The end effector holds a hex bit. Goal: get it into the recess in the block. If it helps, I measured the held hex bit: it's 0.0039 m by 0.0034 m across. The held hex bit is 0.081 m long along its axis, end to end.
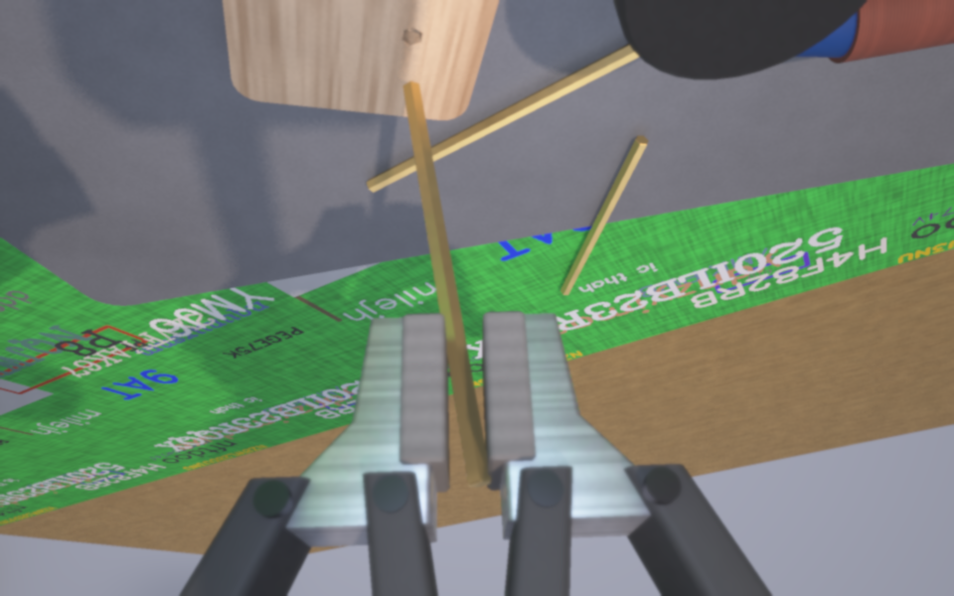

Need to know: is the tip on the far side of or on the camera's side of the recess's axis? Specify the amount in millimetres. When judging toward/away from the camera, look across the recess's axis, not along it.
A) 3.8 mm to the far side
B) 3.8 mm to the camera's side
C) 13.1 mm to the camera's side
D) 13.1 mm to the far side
A
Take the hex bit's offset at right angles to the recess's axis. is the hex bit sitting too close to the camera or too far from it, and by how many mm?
too far from the camera, 3.8 mm
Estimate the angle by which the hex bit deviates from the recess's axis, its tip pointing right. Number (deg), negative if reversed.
-5
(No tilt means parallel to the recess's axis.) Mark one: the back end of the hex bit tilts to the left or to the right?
right
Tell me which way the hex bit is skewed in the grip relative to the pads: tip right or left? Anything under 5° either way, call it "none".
left
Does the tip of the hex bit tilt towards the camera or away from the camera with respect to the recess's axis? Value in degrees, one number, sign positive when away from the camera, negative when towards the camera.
-1
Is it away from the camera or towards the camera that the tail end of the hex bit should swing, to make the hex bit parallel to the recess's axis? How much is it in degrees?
1° towards
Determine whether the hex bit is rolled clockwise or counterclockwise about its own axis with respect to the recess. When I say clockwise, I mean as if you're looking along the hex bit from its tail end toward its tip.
counterclockwise
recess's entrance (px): (412, 37)
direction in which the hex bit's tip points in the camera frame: [-0.17, -0.87, 0.47]
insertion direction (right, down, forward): [-0.09, -0.87, 0.49]
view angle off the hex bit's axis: 44°
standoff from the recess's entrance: 10.4 mm
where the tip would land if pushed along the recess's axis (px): (409, 52)
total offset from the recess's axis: 3.9 mm
